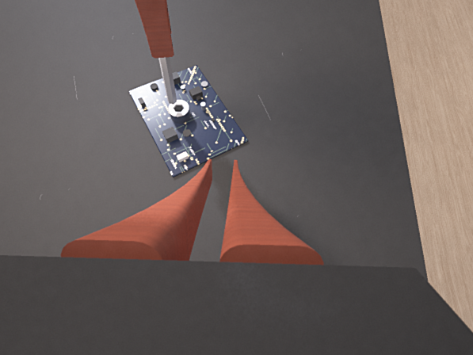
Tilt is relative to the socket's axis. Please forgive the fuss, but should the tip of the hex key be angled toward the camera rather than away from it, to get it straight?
No

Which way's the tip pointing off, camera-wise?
Toward the camera.

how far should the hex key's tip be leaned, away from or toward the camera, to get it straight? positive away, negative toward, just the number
+8°

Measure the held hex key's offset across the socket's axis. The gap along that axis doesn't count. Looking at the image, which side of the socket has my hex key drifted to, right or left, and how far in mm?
Left, 4 mm

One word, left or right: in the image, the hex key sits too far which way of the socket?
left

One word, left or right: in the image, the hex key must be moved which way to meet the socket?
right

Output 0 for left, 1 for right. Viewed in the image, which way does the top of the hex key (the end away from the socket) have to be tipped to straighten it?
0
